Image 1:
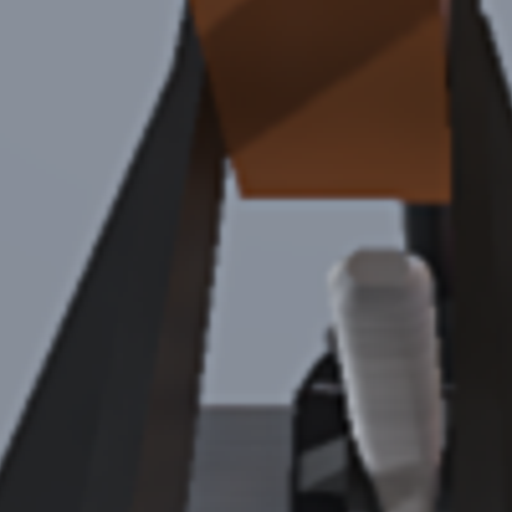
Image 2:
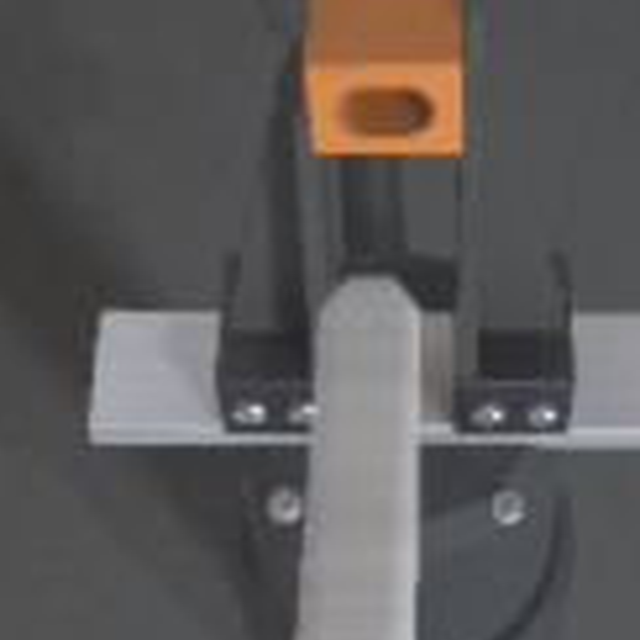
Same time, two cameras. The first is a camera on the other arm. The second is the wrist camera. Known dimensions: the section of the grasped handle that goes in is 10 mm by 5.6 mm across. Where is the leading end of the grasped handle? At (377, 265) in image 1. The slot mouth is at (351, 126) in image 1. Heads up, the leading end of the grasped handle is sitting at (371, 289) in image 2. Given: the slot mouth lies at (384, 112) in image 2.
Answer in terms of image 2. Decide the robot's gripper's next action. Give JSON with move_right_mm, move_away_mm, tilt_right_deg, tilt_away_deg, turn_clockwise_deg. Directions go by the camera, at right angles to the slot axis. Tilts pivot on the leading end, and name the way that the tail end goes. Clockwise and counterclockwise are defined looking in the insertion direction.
{"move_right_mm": 0.5, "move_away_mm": 0.5, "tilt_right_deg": 0, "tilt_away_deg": 0, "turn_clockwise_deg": 0}
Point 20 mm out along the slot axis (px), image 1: (367, 232)
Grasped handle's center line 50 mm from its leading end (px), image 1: (402, 453)
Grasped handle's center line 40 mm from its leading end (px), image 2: (356, 625)
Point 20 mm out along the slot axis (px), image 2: (378, 236)
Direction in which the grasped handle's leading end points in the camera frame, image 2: [0.00, -0.69, 0.72]
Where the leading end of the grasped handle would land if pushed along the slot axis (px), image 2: (380, 109)
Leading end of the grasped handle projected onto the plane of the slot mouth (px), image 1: (357, 120)
